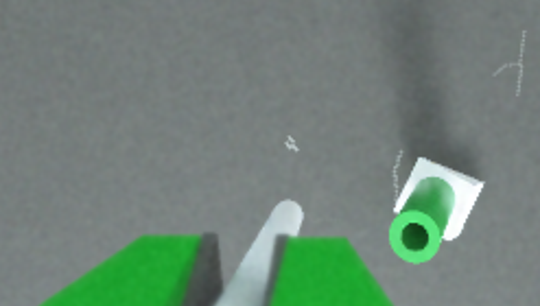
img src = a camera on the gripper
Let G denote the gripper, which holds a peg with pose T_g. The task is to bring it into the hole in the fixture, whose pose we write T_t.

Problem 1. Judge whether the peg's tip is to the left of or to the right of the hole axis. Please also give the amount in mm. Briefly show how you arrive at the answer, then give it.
Tip at (287, 215), hole at (414, 236)
Gap along the axis ≈ 20.2 mm
Pushed straight in, it lands at (325, 181)
Its miss has a component of 89.5 px to the left
Scale that way ≈ 5.68 px/mm
Offset = 89.5 / 5.68 = 15.8 mm
Answer: Left, 15.8 mm

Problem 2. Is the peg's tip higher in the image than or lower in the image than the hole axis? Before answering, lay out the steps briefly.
Tip at (287, 215), hole at (414, 236)
Gap along the axis ≈ 20.2 mm
Pushed straight in, it lands at (325, 181)
Its miss has a component of 49.9 px toward the top of the picture
Scale that way ≈ 5.85 px/mm
Offset = 49.9 / 5.85 = 8.5 mm
Answer: Higher

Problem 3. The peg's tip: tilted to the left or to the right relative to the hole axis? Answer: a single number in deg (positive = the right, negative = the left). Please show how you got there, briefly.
Tip at (287, 215)
30 mm back along its center line: (268, 258)
If it were straight, that would be at (201, 295)
The difference has a component of 62.5 px to the right
At about 8.44 px/mm, that's 62.5 / 8.44 = 7.4 mm
Its back end leans asin(7.4 / 30) = 14° that way, so its tip points to the left
Answer: -14

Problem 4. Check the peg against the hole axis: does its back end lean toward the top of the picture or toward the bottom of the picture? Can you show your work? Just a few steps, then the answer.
Tip at (287, 215)
30 mm back along its center line: (268, 258)
If it were straight, that would be at (201, 295)
The difference has a component of 38.5 px toward the top of the picture
At about 9.03 px/mm, that's 38.5 / 9.03 = 4.3 mm
Its back end leans asin(4.3 / 30) = 8° that way, so its tip points toward the bottom of the picture
Answer: Up
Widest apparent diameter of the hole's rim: 29 px
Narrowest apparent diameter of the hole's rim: 27 px
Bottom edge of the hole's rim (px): (414, 251)
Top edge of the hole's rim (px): (414, 222)
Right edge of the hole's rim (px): (428, 237)
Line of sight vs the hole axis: 20°
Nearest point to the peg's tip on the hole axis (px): (391, 282)
